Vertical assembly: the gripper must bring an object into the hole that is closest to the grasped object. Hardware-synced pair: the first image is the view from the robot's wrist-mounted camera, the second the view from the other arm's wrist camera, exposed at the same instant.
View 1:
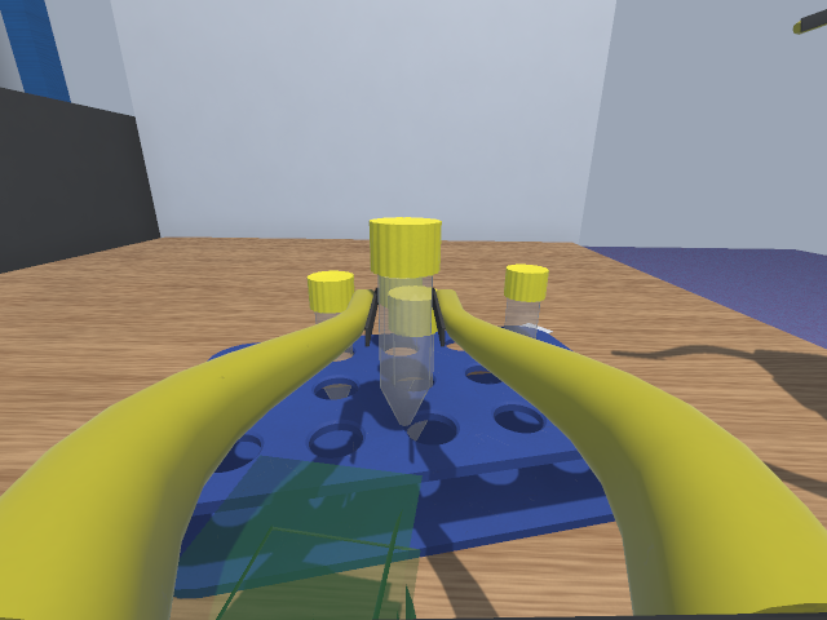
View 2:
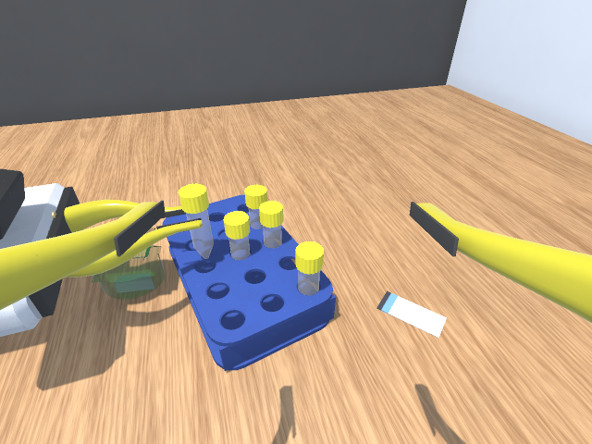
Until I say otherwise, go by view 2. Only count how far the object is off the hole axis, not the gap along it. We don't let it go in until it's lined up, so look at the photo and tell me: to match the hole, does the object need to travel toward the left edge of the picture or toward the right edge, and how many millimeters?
Toward the left edge, 1.9 mm
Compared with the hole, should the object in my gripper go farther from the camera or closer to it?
It should go closer to the camera.
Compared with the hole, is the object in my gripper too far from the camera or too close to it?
It's too far from the camera.
